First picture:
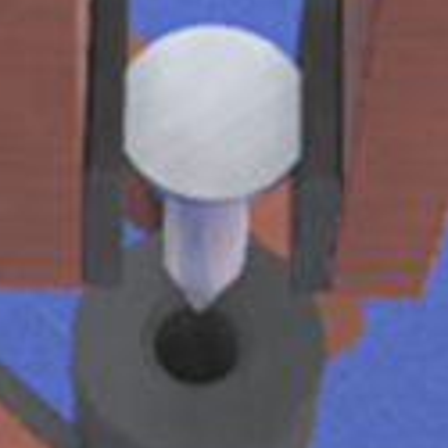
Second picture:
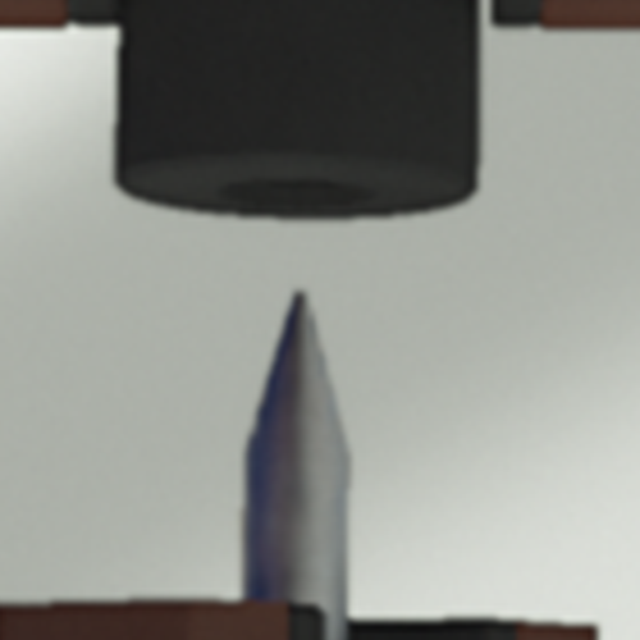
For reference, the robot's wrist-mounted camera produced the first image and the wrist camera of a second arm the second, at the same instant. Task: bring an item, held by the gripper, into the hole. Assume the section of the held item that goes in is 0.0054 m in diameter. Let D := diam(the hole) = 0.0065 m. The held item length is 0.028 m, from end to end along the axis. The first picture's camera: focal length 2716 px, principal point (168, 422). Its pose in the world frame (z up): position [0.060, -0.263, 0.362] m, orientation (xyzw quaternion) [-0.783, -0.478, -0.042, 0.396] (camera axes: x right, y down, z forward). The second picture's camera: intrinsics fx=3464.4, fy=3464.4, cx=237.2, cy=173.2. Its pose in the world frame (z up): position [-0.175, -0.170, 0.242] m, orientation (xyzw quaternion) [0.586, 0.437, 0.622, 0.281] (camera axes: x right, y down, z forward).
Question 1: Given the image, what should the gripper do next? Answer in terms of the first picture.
It's lined up and straight, so guide it straight in.
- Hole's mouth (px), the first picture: (198, 339)
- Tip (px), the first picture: (200, 304)
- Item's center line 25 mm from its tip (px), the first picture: (211, 134)
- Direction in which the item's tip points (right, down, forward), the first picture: [-0.02, 0.38, 0.92]
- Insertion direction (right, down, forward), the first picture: [-0.02, 0.38, 0.92]
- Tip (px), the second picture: (300, 291)
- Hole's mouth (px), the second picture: (295, 193)
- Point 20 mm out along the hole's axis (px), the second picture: (287, 591)
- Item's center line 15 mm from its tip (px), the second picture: (294, 592)
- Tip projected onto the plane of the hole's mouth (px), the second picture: (302, 192)
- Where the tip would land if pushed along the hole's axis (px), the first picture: (198, 333)
